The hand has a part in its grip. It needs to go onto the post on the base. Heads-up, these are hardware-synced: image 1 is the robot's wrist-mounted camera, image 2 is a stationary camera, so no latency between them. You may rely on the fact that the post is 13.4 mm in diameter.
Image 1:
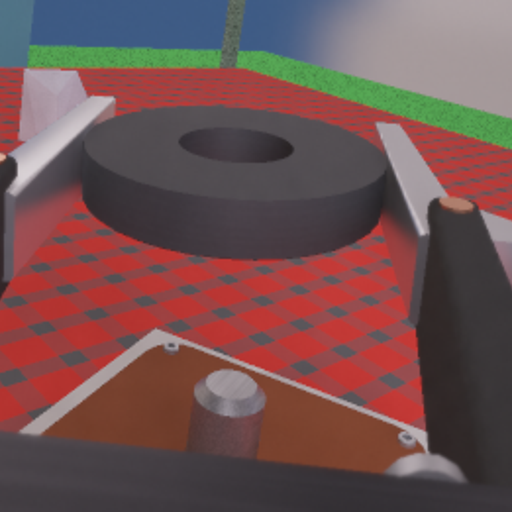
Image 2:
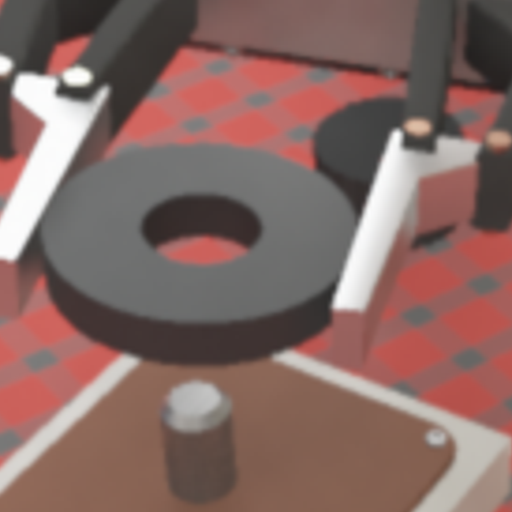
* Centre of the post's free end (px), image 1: (231, 384)
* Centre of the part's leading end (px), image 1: (232, 193)
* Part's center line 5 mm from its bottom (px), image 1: (234, 167)
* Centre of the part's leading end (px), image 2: (201, 272)
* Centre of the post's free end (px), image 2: (194, 399)
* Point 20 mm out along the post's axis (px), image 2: (186, 315)
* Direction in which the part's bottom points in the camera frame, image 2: [-0.09, 0.80, 0.60]
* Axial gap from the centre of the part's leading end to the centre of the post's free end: 34.3 mm
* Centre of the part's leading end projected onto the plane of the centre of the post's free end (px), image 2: (214, 418)
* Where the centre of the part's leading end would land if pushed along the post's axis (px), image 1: (207, 366)
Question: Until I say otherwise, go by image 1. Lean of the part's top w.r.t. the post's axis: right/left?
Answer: Left
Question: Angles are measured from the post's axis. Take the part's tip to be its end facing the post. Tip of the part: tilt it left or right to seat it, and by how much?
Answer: Left by 3°
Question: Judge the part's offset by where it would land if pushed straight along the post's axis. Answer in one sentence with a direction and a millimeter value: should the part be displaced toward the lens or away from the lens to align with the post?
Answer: It should be displaced 4.7 mm toward the lens.
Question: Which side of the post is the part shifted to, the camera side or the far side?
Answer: The far side, 4.7 mm.
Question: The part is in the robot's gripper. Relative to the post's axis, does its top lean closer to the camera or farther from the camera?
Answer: Closer
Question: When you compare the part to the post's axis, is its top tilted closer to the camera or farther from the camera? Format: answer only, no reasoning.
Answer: Closer
